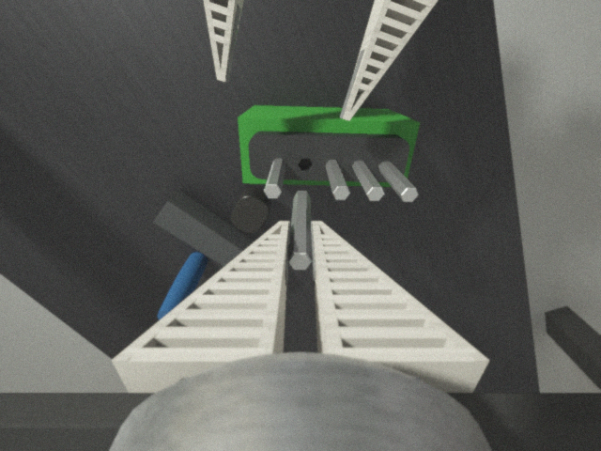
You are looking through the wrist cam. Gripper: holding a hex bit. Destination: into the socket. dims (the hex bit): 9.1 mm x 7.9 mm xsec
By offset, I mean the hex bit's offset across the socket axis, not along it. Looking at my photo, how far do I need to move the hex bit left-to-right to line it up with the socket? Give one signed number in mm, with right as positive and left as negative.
+3 mm
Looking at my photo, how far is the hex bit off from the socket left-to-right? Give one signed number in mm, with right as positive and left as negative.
-3 mm
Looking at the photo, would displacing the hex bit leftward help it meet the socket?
No
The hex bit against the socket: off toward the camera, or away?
away
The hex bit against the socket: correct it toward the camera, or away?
toward the camera
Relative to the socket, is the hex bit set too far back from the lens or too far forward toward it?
Too far back from the lens, 6 mm.
